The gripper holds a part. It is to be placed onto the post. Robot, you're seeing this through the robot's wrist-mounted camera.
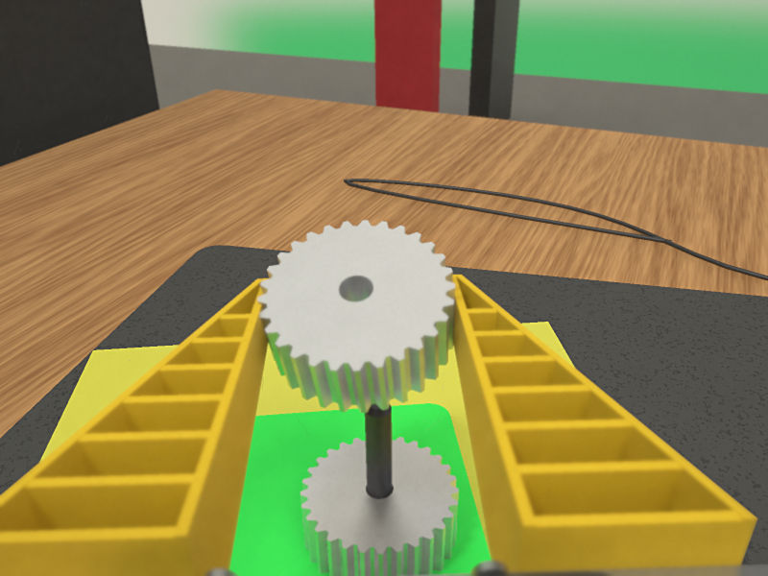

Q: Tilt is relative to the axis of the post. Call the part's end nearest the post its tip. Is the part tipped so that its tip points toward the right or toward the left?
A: Its tip points toward the right.

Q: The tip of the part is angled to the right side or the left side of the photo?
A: It is angled to the right side.

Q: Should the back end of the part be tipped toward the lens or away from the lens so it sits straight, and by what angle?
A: Away from the lens, 20°

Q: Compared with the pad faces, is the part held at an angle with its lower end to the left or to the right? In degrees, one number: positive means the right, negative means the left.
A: 4
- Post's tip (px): (378, 404)
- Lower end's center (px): (362, 333)
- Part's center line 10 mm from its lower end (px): (358, 307)
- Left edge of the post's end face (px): (369, 404)
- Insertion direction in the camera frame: [0.01, 0.87, 0.49]
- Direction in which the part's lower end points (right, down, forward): [0.07, 0.65, 0.75]
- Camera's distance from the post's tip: 18.1 cm
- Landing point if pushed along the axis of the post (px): (365, 405)
